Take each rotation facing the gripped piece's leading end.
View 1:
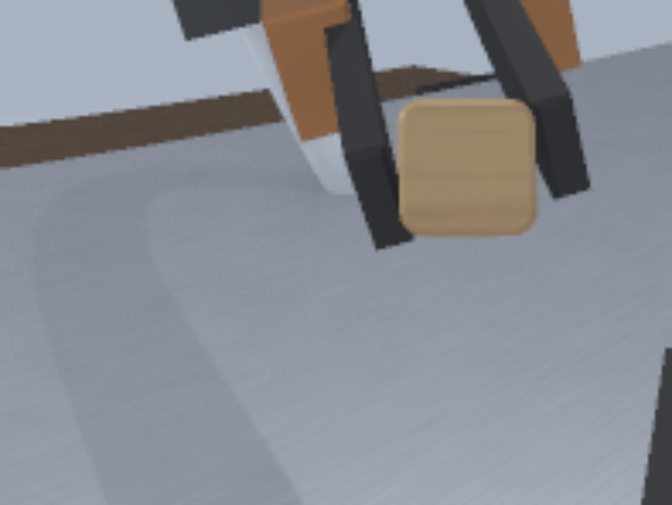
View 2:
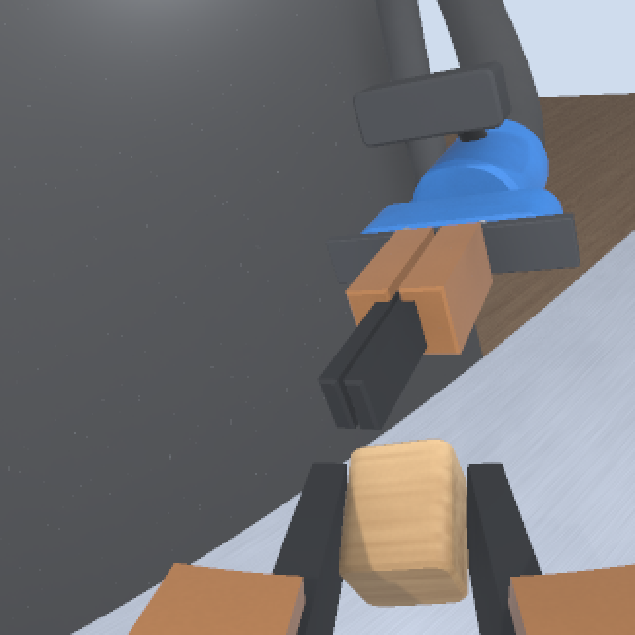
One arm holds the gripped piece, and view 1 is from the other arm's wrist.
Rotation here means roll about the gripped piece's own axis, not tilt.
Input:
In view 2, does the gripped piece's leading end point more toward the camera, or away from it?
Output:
away
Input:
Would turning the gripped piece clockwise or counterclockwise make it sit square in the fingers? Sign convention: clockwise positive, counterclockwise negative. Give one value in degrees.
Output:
-15
